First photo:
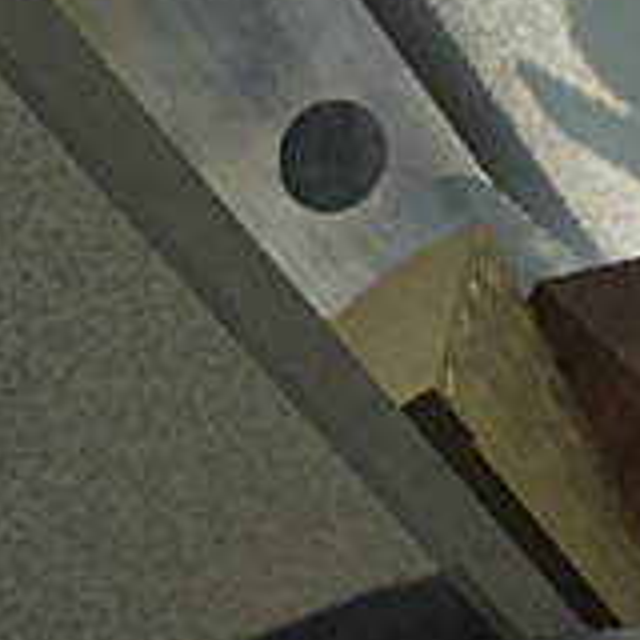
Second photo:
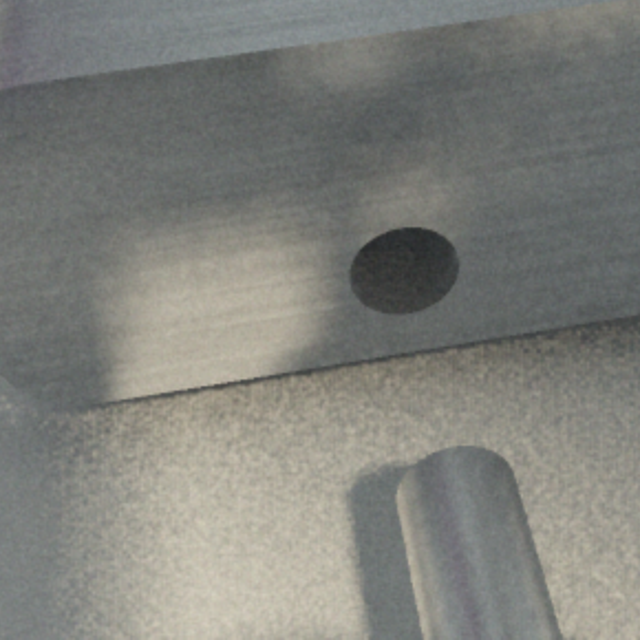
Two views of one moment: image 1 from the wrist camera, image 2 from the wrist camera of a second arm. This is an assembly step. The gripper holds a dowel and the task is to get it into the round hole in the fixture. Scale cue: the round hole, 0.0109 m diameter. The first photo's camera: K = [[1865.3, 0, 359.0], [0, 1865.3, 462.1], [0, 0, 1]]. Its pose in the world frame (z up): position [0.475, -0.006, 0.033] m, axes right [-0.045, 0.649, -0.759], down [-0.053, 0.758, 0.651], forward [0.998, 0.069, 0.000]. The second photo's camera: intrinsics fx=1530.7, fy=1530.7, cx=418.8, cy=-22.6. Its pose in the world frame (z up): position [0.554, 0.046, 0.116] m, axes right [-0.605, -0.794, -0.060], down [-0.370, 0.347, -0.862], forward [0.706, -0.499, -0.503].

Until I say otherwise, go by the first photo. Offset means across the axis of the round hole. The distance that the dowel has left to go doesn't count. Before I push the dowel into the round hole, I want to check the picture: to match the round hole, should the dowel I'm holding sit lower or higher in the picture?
lower

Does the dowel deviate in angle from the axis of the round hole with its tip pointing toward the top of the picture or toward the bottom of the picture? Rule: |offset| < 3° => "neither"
neither

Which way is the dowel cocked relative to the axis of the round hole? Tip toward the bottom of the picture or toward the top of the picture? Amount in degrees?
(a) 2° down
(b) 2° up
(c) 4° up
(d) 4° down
b

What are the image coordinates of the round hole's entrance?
(333, 157)

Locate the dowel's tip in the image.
(447, 229)

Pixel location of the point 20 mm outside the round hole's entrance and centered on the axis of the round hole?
(411, 219)

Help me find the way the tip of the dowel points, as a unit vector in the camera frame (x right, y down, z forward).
[-0.30, -0.43, 0.85]

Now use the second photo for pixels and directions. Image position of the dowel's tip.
(453, 481)

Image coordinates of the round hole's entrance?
(404, 271)

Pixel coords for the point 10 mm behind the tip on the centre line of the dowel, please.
(477, 576)

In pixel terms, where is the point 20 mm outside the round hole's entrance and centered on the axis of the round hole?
(441, 423)

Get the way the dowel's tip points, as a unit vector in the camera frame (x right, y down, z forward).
[-0.16, -0.44, 0.88]

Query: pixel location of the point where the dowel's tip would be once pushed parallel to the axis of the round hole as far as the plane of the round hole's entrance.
(405, 280)

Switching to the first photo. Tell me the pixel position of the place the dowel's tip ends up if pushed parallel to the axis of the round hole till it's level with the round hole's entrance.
(342, 148)
